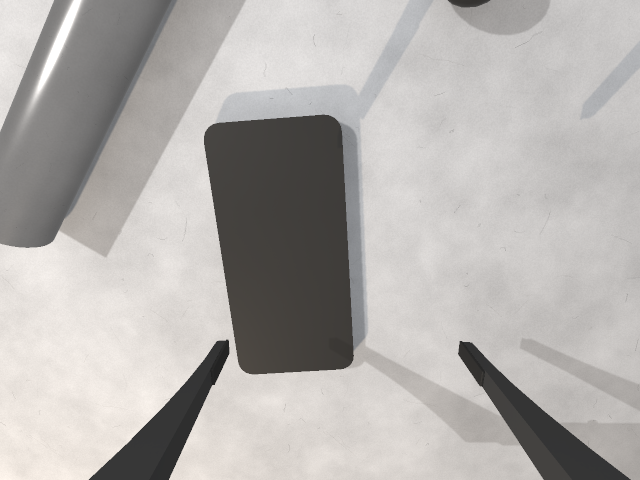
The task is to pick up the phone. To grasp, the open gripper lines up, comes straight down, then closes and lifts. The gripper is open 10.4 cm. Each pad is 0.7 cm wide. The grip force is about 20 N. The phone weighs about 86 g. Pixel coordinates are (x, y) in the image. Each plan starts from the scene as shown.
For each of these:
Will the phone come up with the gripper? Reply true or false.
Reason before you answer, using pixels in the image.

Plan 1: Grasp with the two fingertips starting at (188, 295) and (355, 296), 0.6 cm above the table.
Way in: clear.
The fingers overlap it by 0.4 cm from their tips.
Width at the pads: 7.4 cm
Once gripped, the pads press on it head-on.
Weight: about 86 g
Center of mass: (286, 255), 2.6 cm horizontally from the middle of where it's gripped
The pads can hold that.
Answer: true

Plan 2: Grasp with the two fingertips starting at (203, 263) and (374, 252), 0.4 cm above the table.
Way in: clear.
The fingers overlap it by 0.5 cm from their tips.
Width at the pads: 7.4 cm
Once gripped, the pads press on it head-on.
Weight: about 86 g
Center of mass: (286, 255), 0.2 cm horizontally from the middle of where it's gripped
The pads can hold that.
Answer: true

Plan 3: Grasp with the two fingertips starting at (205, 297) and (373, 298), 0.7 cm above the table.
Way in: clear.
The fingers overlap it by 0.3 cm from their tips.
Width at the pads: 7.4 cm
Once gripped, the pads press on it head-on.
Weight: about 86 g
Center of mass: (286, 255), 2.7 cm horizontally from the middle of where it's gripped
The pads can hold that.
Answer: true
